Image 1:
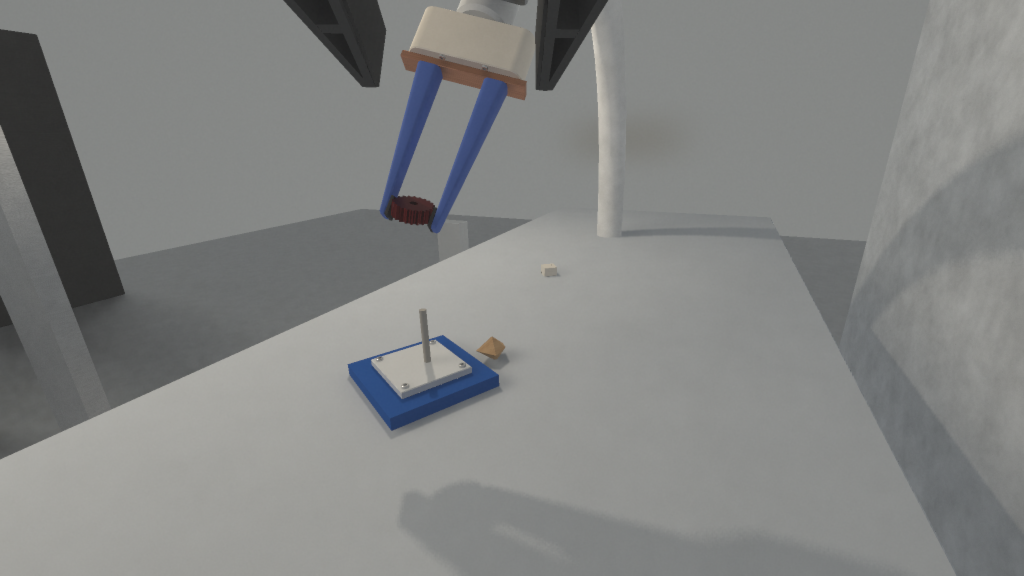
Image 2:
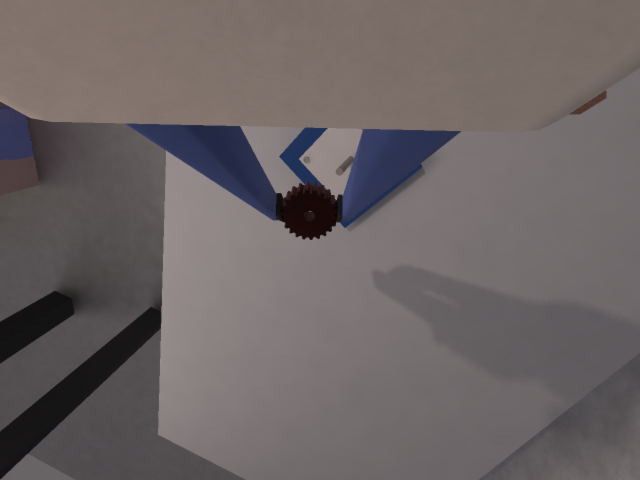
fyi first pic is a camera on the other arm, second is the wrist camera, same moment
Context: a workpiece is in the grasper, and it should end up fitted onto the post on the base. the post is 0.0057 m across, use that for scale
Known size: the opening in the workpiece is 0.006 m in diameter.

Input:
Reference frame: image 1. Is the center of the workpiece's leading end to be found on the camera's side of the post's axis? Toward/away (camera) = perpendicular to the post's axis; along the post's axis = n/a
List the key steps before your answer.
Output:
Image 1: leading end at (412, 216), post at (422, 309)
Image 2: leading end at (310, 207), post at (339, 171)
Let g be the gap along the axis, d the offset away from image 1's camera, and s the offset to the right in image 1
s ≈ -0.9 mm
In image 1 it looks 67.7 mm out along the axis: 0.93 g + 0.37 d = 67.7
In image 2 it looks 1.3 mm across the axis (right is positive): -0.88 d + 0.47 s = 1.3
Solving: g = 73.6 mm, d = -2.0 mm
Answer: yes

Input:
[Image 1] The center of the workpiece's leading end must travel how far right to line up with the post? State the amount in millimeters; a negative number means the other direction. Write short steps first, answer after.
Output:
Leading end at (412, 216), post at (422, 309)
Gap along the axis ≈ 73.6 mm
Pushed straight on, it lands at (421, 310)
Its miss has a component of 1.2 px left
Scale that way ≈ 1.3 px/mm
Offset = 1.2 / 1.3 = 0.9 mm
Answer: 0.9

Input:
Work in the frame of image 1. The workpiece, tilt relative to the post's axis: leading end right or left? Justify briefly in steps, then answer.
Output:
Leading end at (412, 216)
10 mm back along its center line: (413, 203)
If it were straight, that would be at (411, 202)
The difference has a component of 2.6 px right
At about 1.43 px/mm, that's 2.6 / 1.43 = 1.8 mm
Its rear end leans asin(1.8 / 10) = 10° that way, so its leading end points left
Answer: left

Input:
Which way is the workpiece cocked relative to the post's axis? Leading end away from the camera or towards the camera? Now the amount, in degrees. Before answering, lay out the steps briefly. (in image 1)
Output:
If it were straight, the workpiece would be seen about 81° from end-on
It's seen about 68° from end-on
Its rear end leans 81 - 68 = 13° towards the camera, so its leading end points away from the camera
Answer: 13 degrees away

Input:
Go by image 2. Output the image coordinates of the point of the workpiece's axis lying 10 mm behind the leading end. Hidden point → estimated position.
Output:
(309, 216)

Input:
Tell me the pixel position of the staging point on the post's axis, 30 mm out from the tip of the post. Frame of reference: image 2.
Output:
(329, 182)

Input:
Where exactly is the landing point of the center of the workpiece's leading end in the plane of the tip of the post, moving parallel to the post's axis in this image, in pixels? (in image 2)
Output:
(339, 174)

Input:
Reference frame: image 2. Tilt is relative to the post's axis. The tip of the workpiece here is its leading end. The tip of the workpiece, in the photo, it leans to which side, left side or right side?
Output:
left

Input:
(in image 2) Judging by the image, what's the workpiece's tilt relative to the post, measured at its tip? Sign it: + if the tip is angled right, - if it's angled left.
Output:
-15°
